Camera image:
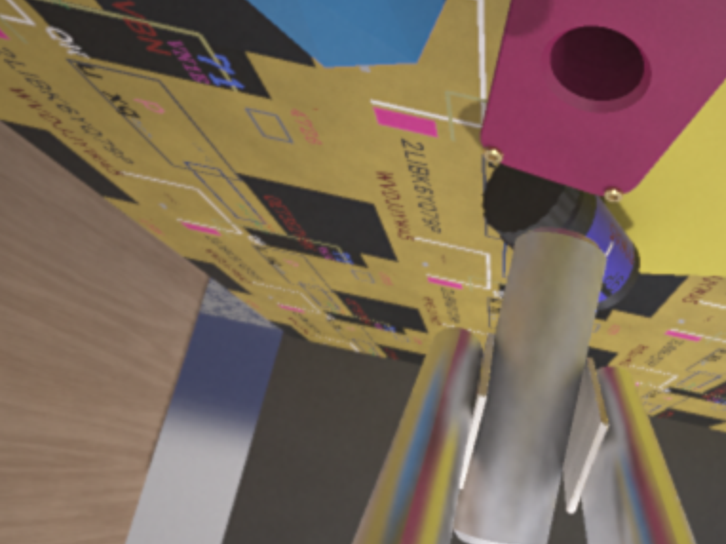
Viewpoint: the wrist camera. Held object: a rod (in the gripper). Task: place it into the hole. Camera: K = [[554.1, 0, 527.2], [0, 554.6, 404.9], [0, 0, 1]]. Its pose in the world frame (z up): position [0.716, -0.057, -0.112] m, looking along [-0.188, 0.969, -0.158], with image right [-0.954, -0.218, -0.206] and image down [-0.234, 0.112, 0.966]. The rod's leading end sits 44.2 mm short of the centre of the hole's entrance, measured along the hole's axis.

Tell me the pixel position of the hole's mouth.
(595, 73)

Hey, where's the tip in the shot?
(562, 244)

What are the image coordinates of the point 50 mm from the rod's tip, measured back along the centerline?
(516, 454)

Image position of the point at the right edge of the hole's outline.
(641, 83)

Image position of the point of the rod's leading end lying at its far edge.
(559, 257)

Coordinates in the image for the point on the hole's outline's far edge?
(588, 106)

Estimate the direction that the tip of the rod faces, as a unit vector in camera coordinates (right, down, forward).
[0.21, -0.97, 0.08]

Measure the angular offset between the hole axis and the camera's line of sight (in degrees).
49 deg

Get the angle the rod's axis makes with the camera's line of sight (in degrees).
69 deg

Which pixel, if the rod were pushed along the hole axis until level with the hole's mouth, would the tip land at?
(597, 79)

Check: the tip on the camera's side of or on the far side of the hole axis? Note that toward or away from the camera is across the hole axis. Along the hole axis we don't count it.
far side

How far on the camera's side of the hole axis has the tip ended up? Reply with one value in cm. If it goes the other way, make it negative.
-0.16

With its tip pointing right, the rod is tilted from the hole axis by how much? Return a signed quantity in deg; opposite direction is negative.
0

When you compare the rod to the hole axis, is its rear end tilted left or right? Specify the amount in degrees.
0 deg

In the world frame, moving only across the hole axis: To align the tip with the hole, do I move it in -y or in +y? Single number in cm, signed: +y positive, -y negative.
-0.14

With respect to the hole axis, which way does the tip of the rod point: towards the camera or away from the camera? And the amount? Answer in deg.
towards, 5 deg

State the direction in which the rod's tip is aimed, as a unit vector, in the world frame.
[0.01, -0.08, -1.00]

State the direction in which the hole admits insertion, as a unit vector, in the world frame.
[0.00, 0.00, -1.00]

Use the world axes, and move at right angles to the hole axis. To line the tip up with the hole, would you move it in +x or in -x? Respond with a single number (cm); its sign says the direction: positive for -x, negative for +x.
-0.12

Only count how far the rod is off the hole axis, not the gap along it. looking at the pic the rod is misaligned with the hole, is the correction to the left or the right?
to the left

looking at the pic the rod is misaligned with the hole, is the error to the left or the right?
to the right
